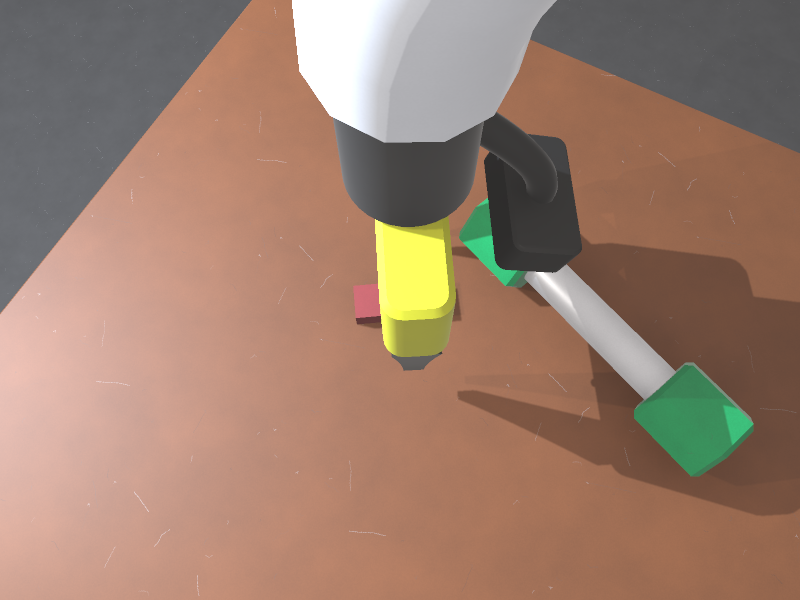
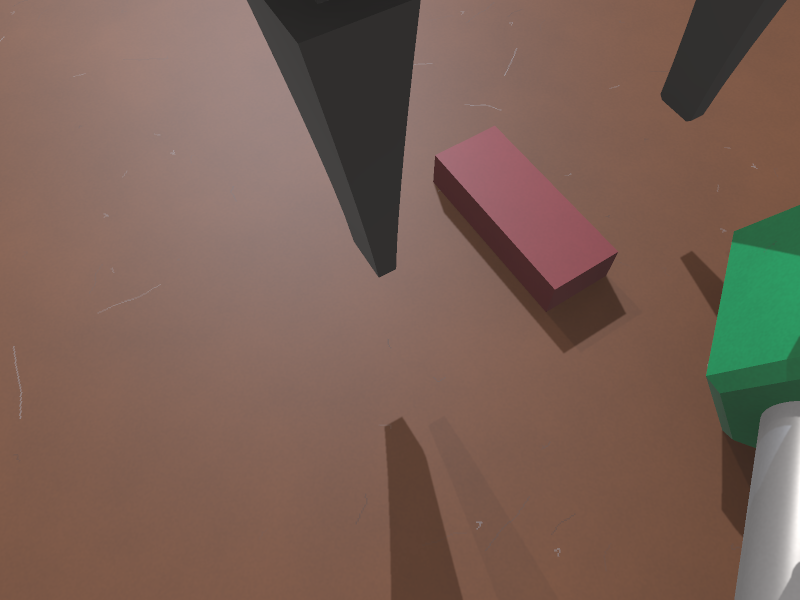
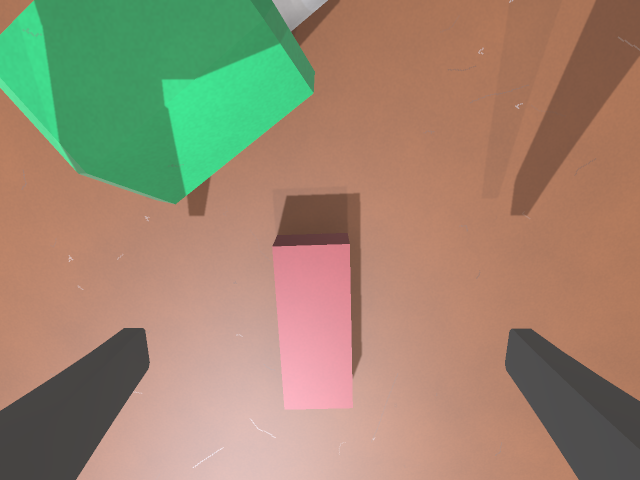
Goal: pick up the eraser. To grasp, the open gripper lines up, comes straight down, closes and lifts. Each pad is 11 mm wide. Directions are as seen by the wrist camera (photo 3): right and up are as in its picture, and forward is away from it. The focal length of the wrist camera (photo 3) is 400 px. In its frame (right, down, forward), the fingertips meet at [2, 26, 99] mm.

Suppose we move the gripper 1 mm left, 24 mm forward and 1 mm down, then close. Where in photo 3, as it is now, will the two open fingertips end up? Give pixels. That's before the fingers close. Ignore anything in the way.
[176, 328] and [465, 329]

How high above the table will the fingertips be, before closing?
7 mm

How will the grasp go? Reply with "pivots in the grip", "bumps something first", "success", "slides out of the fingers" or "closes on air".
success
